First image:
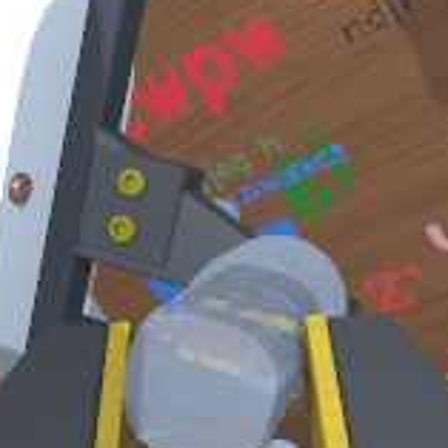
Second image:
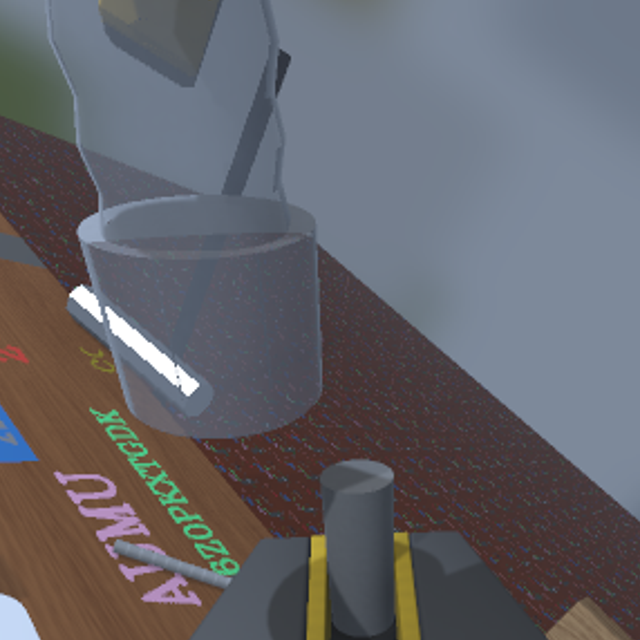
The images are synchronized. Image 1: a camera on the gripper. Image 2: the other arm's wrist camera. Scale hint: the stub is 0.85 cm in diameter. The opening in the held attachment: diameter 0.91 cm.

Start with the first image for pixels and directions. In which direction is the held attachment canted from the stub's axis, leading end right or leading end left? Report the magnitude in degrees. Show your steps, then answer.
Leading end at [277, 303]
30 mm back along its center line: [226, 359]
If it were straight, that would be at [268, 360]
The difference has a component of 42.2 px left
At about 9.67 px/mm, that's 42.2 / 9.67 = 4.4 mm
Its back end leans asin(4.4 / 30) = 8° that way, so its leading end points right
Answer: 8° right
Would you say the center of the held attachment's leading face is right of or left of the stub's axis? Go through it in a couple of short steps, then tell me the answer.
Leading end at [277, 303], stub at [267, 368]
Gap along the axis ≈ 11.0 mm
Pushed straight on, it lands at [279, 290]
Its miss has a component of 11.2 px right
Scale that way ≈ 6.4 px/mm
Offset = 11.2 / 6.4 = 1.7 mm
Answer: Right
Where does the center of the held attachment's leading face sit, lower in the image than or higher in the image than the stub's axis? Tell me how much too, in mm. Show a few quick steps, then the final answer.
Leading end at [277, 303], stub at [267, 368]
Gap along the axis ≈ 11.0 mm
Pushed straight on, it lands at [279, 290]
Its miss has a component of 78.8 px up in the image
Scale that way ≈ 6.19 px/mm
Offset = 78.8 / 6.19 = 12.7 mm
Answer: 12.7 mm higher
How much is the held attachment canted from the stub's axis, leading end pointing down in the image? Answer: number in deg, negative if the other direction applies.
0
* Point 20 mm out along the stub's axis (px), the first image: [260, 409]
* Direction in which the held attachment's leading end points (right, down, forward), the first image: [0.22, -0.26, 0.94]
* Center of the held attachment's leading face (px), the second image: [227, 389]
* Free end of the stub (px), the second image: [356, 475]
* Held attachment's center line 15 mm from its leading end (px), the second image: [200, 224]
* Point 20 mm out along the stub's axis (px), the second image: [348, 286]
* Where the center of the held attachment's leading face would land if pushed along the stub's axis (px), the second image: [243, 486]
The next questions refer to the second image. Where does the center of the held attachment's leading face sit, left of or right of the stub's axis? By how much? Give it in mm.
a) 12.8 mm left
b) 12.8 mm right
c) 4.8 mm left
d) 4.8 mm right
a
